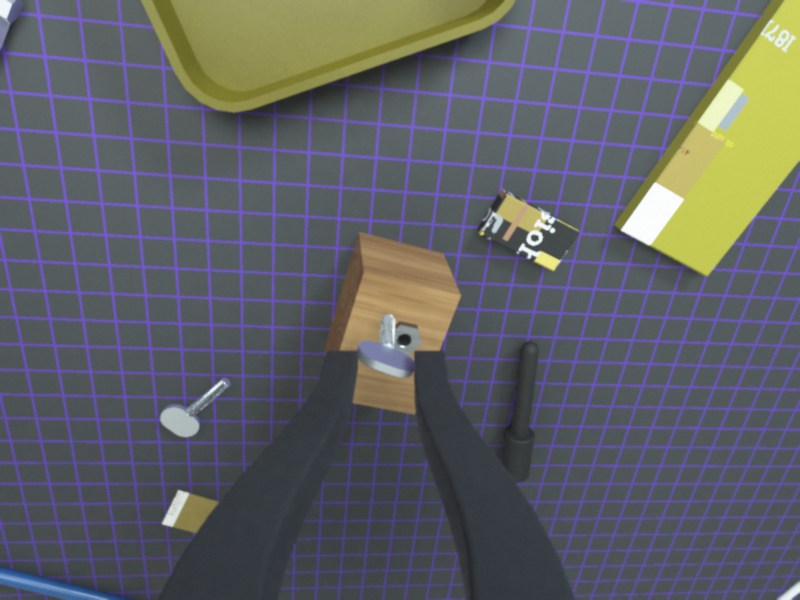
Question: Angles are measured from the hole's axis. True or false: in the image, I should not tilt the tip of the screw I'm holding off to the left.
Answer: False
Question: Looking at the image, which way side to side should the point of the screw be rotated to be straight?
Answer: Left
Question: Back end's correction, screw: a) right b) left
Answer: a
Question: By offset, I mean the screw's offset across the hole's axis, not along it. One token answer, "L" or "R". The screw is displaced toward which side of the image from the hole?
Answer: L
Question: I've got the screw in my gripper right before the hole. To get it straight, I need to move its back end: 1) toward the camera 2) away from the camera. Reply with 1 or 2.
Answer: 2
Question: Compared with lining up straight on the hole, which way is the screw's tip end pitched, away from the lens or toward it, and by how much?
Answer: Away from the lens, 7.8°
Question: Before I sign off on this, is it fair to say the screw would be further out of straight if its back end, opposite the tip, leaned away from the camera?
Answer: No
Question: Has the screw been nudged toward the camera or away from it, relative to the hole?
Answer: Toward it
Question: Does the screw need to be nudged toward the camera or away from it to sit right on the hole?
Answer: Away from it
